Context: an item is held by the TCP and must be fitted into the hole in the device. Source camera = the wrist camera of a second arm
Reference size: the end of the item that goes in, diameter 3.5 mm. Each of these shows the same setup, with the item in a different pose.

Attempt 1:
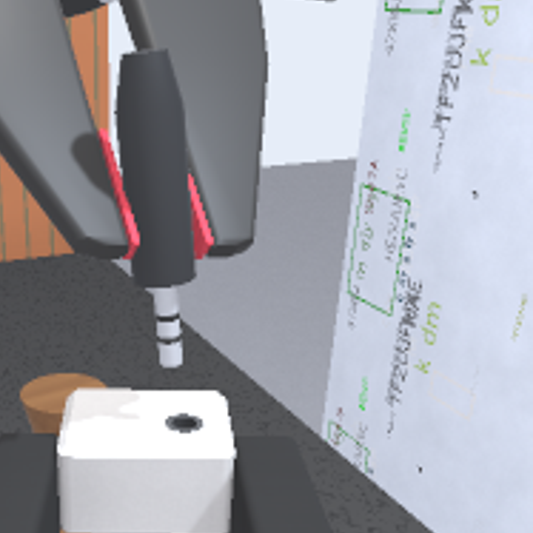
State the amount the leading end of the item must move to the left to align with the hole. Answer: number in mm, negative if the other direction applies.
-2

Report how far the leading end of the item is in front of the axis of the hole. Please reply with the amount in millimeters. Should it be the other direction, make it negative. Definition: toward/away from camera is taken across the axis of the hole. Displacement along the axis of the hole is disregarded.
0

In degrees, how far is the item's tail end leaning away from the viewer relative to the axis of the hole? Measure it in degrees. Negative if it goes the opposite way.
1

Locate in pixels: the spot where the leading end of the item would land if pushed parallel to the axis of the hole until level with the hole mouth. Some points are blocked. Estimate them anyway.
(170, 422)

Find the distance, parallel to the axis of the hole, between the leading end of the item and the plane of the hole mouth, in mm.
10 mm

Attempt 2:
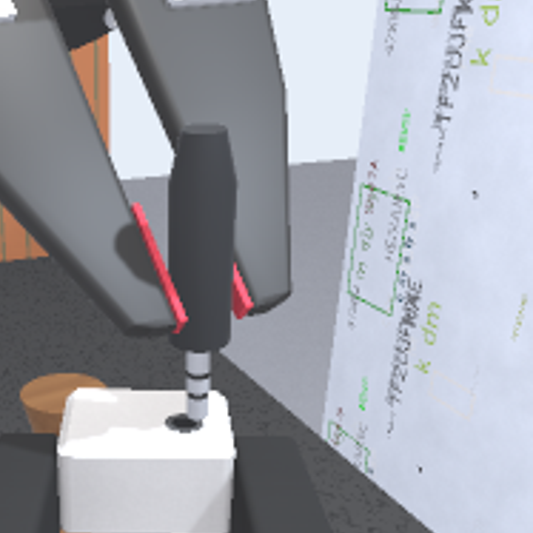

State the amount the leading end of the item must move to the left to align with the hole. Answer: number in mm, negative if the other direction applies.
2

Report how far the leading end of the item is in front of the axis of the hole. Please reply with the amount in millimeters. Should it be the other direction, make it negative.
-1

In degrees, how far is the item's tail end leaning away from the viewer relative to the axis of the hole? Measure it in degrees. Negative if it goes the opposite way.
-4

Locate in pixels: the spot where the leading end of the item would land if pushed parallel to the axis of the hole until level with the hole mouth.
(196, 421)

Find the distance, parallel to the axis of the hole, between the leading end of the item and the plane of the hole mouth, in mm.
1 mm

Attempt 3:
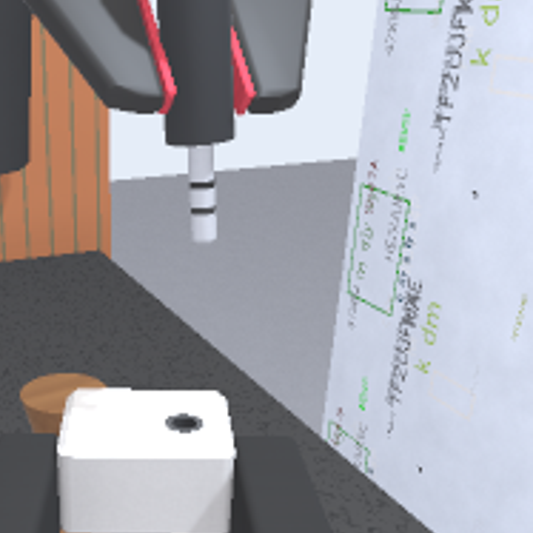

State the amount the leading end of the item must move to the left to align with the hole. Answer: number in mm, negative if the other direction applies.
2

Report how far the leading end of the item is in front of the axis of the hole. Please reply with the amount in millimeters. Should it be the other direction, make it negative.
-1

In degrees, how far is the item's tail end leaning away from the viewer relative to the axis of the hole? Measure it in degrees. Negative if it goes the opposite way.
1

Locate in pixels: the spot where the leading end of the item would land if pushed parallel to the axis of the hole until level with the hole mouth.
(196, 422)

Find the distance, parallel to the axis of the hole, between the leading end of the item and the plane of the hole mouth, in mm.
30 mm

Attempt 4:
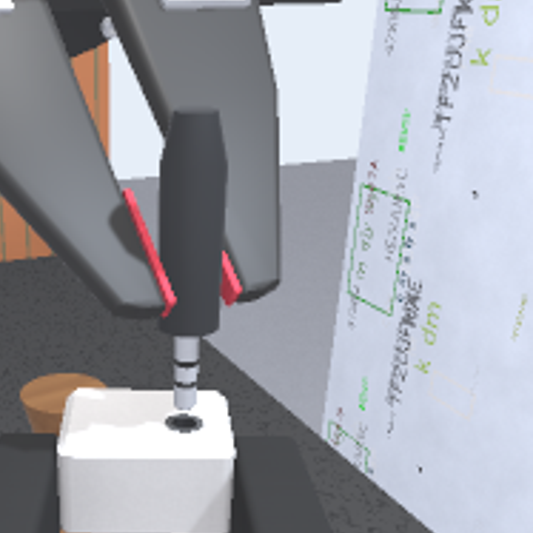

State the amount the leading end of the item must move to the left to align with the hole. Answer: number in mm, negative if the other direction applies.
0

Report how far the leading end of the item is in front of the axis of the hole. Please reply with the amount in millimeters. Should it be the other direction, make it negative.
0

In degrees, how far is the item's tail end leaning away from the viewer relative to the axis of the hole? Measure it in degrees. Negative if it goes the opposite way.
0

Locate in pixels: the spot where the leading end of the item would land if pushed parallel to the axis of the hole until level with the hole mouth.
(184, 423)

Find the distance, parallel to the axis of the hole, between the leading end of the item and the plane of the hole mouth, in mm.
3 mm

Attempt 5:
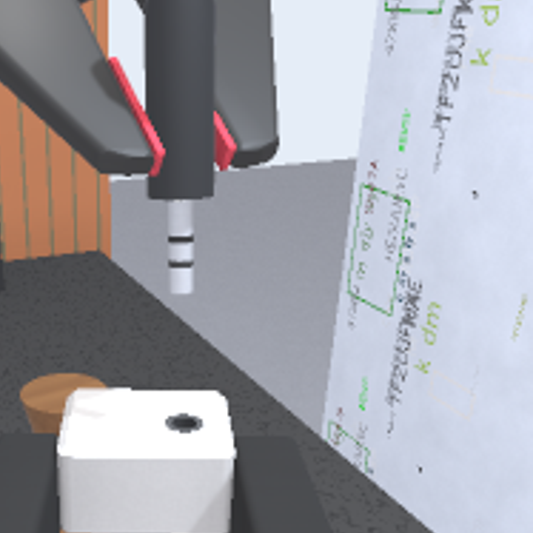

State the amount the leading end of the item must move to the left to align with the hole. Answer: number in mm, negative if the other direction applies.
-1

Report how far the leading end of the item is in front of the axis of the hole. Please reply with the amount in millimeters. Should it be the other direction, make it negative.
1

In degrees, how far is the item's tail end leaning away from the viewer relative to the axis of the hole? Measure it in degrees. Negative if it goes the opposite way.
7

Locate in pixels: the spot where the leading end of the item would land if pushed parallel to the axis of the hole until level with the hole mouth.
(176, 426)

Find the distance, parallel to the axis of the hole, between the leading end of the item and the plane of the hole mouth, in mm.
22 mm
